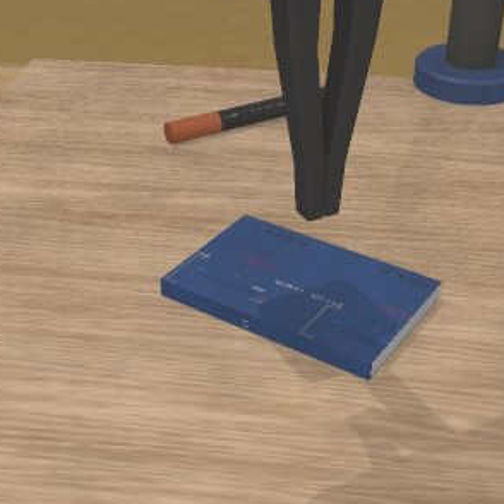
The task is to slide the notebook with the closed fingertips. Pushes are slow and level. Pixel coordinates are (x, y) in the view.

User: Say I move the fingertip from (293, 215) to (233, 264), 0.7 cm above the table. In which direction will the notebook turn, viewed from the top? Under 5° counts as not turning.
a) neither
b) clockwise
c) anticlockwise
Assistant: c
